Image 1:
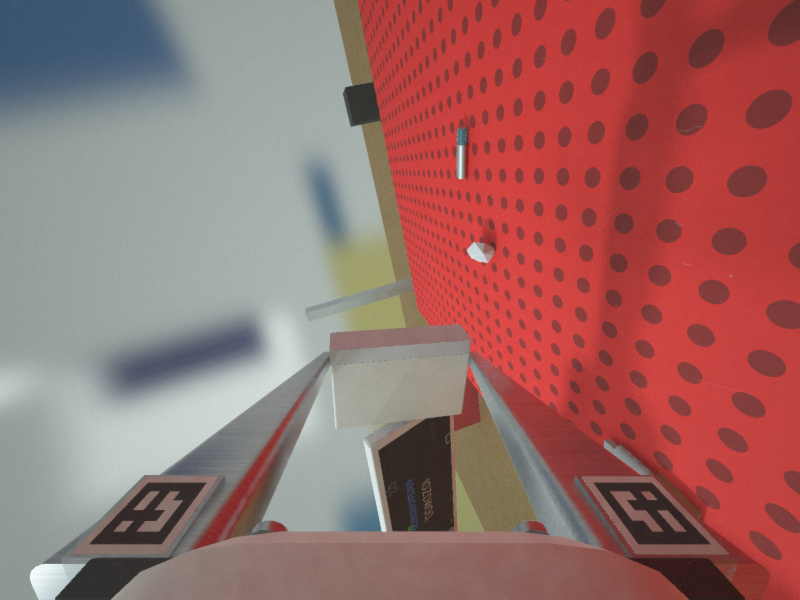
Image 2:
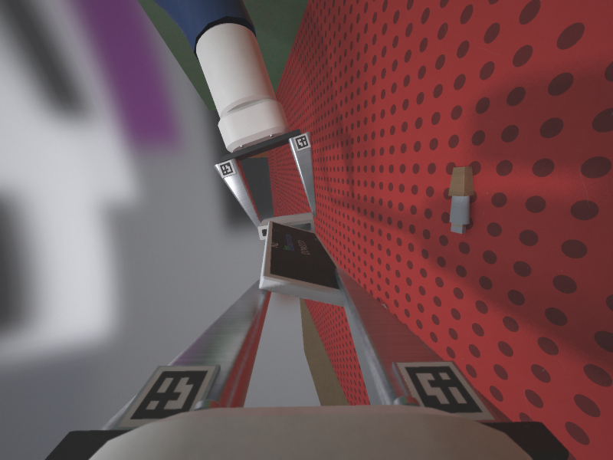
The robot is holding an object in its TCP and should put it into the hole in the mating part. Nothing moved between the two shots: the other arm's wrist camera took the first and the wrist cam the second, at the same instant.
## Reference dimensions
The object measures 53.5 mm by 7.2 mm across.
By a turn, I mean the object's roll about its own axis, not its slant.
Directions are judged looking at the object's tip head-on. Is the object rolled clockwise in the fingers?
No
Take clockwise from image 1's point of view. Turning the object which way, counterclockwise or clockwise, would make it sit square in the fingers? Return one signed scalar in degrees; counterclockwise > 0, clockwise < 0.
-18
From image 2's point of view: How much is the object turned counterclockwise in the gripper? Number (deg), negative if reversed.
-18
